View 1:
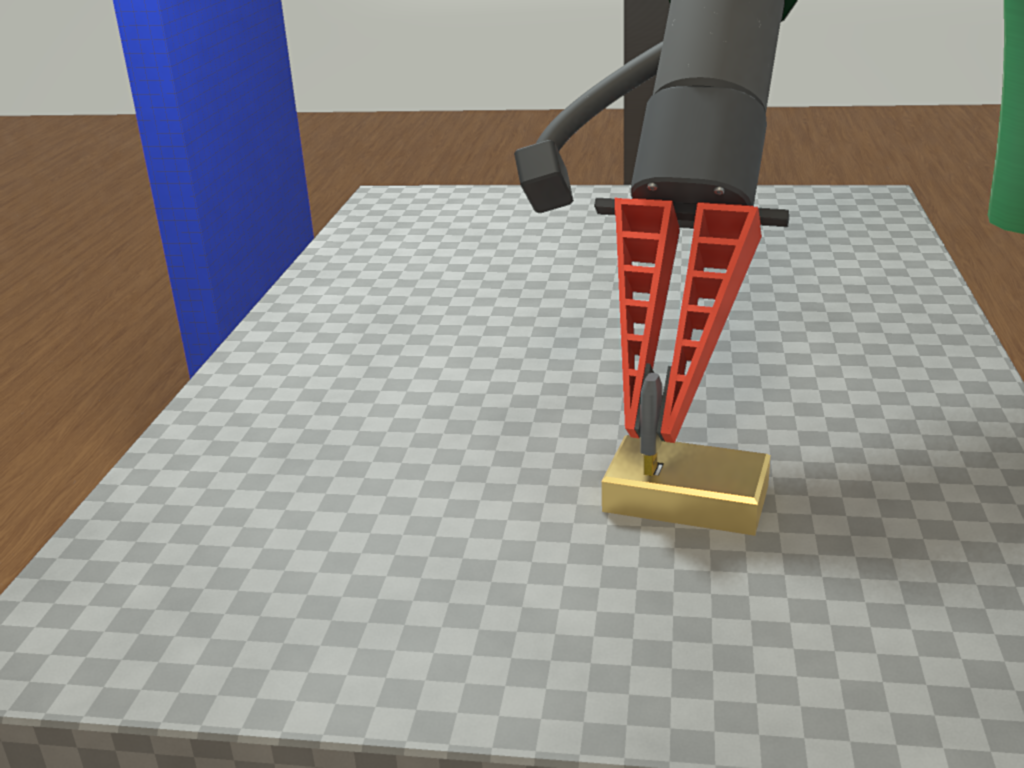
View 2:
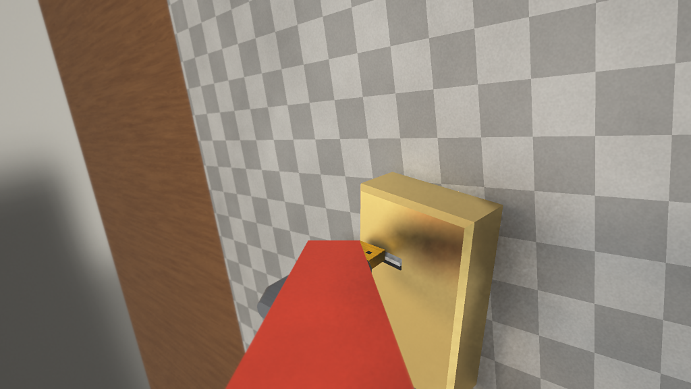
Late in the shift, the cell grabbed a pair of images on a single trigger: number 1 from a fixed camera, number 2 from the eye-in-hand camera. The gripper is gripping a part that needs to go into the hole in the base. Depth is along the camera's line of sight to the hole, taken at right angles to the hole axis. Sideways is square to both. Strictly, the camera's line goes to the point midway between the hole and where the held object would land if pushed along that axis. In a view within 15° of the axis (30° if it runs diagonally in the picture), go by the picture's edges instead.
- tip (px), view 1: x=650, y=470
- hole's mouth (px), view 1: x=656, y=468
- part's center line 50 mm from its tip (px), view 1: x=652, y=377
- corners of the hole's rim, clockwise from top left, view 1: x=654, y=461, x=664, y=462, x=658, y=475, x=649, y=474
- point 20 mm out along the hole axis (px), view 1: x=657, y=434
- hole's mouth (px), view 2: x=388, y=258
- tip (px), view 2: x=371, y=249
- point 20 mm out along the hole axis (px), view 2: x=349, y=280
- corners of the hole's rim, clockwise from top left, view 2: x=375, y=246, x=402, y=259, x=401, y=270, x=375, y=258
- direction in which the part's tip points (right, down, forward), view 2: [0.62, -0.28, 0.73]
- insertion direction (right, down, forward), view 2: [0.71, -0.27, 0.65]
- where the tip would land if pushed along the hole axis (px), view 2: x=375, y=248
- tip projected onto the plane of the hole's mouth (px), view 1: x=650, y=474

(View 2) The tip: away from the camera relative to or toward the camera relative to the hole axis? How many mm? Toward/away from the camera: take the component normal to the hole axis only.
away, 3.3 mm

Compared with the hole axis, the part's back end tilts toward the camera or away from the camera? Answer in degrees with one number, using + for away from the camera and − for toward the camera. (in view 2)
-6

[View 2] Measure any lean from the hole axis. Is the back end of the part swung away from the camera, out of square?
No

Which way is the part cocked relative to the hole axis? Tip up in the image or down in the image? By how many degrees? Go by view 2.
up, 3°
